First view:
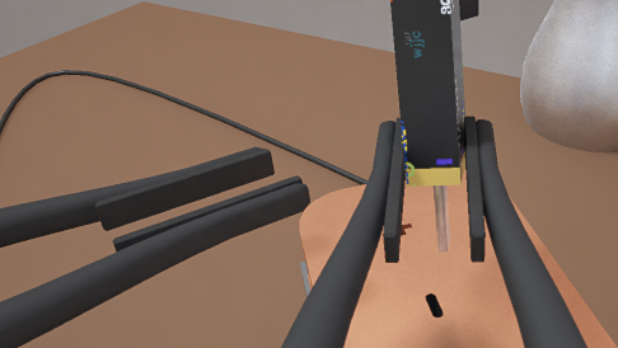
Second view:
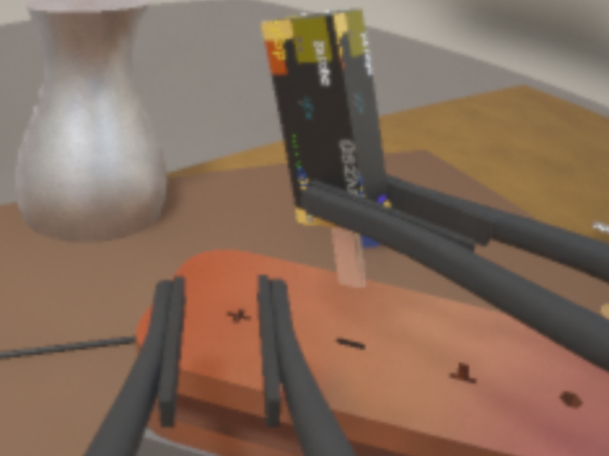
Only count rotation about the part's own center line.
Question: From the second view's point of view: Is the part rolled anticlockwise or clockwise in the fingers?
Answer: clockwise
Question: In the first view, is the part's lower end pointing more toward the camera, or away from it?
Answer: away
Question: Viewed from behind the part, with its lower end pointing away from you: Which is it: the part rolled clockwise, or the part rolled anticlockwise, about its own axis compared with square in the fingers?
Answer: clockwise
